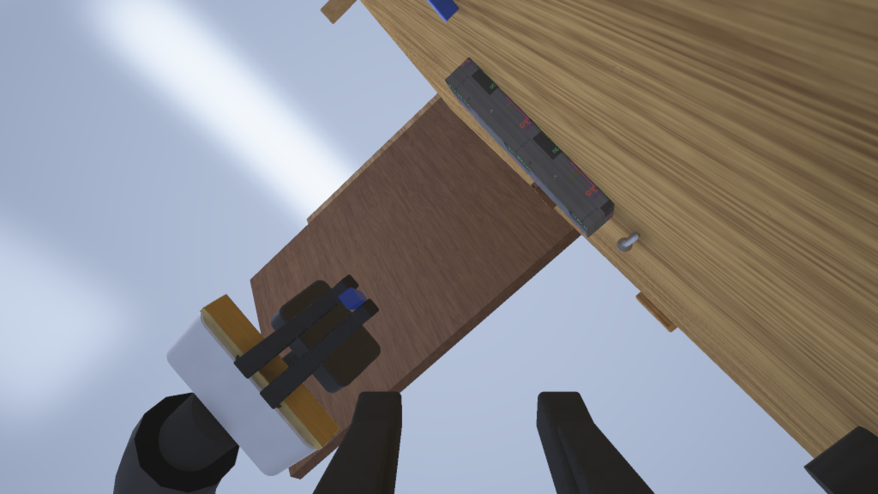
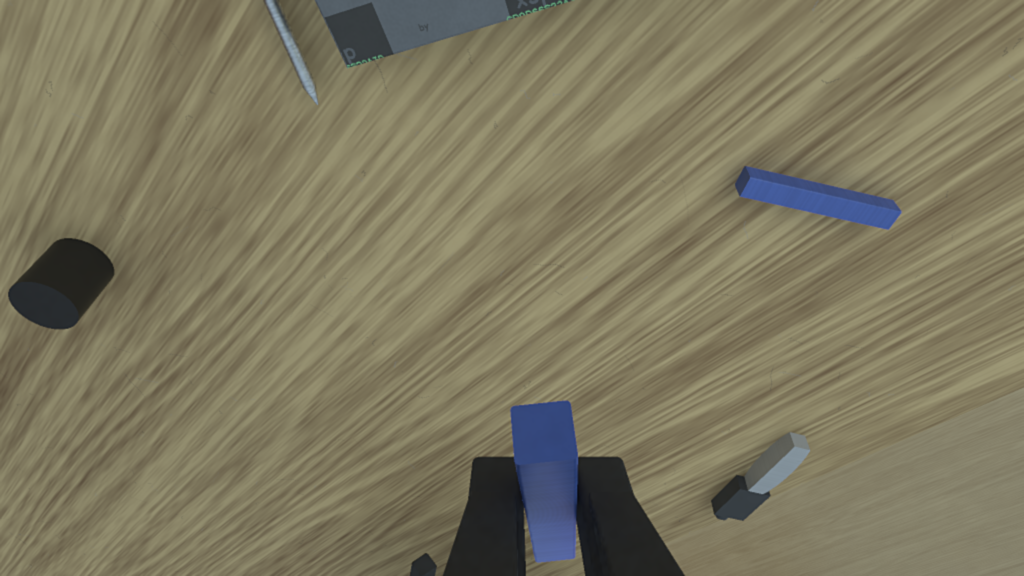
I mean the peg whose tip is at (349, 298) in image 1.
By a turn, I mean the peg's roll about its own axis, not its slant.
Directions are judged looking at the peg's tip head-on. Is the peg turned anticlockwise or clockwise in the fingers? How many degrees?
Clockwise, 5°
